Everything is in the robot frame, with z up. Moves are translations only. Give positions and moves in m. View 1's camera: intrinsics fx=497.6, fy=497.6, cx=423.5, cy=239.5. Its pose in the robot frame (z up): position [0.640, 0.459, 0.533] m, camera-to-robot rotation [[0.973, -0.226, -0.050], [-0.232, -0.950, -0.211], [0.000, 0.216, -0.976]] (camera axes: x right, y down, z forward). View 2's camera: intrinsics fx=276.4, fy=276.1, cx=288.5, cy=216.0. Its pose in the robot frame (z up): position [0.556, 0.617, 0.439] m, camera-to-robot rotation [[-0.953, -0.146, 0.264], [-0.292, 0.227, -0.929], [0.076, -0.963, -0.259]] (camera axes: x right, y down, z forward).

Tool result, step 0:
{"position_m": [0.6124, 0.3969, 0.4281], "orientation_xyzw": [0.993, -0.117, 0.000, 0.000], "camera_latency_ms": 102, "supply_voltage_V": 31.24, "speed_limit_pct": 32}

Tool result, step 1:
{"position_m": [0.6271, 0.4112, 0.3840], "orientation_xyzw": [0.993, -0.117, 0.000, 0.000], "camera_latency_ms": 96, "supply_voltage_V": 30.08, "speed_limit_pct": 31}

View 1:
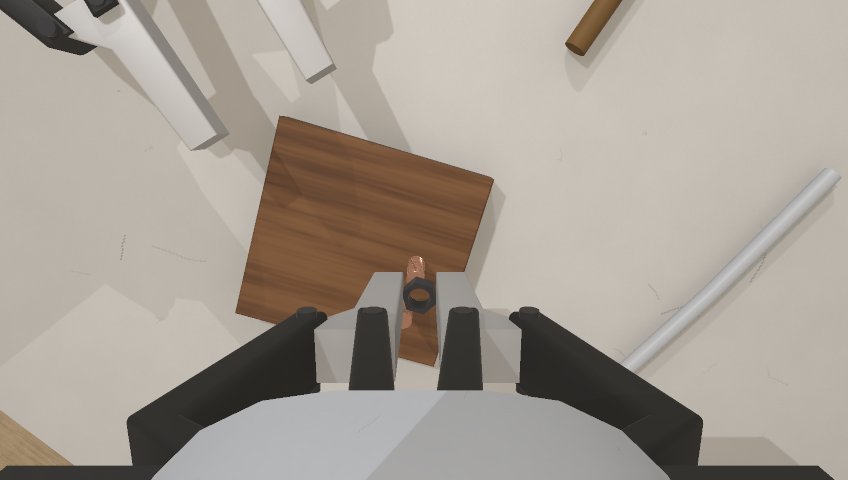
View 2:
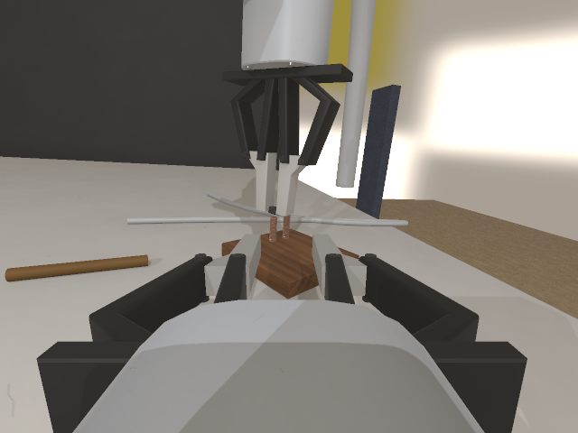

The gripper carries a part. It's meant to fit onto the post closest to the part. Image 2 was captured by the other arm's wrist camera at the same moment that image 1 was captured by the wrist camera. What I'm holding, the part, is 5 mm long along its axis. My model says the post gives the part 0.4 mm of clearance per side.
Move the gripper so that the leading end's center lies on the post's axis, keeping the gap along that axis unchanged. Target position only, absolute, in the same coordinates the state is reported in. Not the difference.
[0.6263, 0.4147, 0.3840]
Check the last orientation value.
[0.993, -0.117, 0.000, 0.000]
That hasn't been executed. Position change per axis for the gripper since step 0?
[0.0147, 0.0143, -0.0441]
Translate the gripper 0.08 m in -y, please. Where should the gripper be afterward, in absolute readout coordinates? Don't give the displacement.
[0.6271, 0.3312, 0.3840]
